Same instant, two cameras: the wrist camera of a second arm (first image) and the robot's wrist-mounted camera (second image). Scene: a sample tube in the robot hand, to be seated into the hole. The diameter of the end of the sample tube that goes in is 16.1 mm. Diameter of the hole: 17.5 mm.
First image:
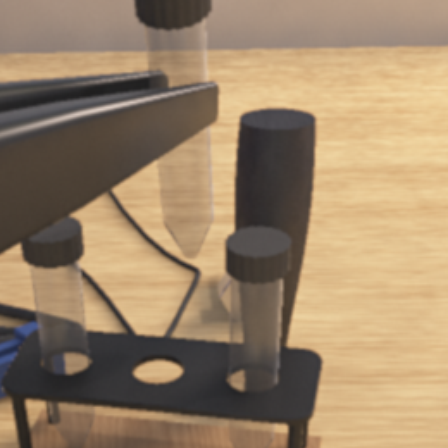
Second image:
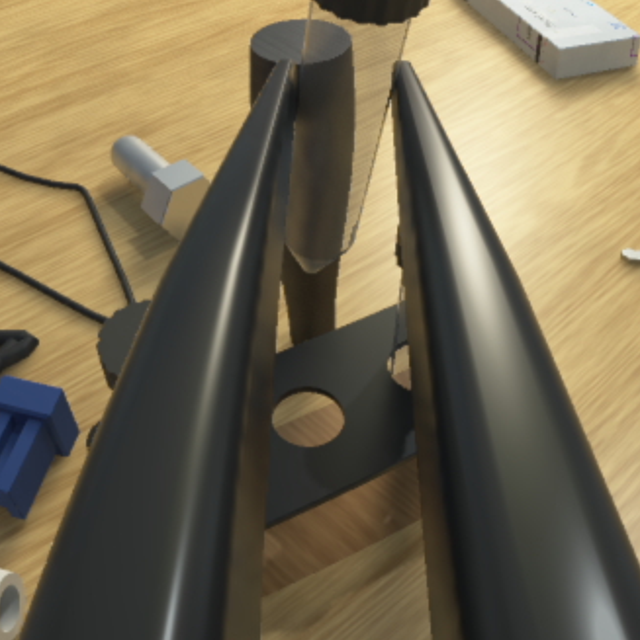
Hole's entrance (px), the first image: (158, 368)

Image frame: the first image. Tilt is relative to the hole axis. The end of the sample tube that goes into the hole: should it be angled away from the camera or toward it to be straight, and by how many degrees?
Toward the camera, 11°

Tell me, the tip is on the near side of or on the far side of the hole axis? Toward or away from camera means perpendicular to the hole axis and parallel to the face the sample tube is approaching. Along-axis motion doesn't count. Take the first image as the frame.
Far side

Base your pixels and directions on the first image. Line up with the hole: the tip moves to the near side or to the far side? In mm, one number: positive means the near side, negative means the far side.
12.9
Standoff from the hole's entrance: 34.6 mm
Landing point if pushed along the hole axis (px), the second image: (310, 358)
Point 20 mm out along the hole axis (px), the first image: (155, 316)

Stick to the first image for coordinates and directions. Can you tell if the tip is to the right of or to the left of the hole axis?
Right
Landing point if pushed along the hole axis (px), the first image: (192, 347)
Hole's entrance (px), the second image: (307, 415)
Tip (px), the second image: (311, 265)

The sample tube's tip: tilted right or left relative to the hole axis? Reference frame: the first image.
Right

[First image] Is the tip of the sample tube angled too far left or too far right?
Too far right
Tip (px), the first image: (190, 255)
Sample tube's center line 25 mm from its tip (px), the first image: (186, 189)
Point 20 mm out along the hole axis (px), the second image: (307, 367)
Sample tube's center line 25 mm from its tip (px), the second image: (323, 198)
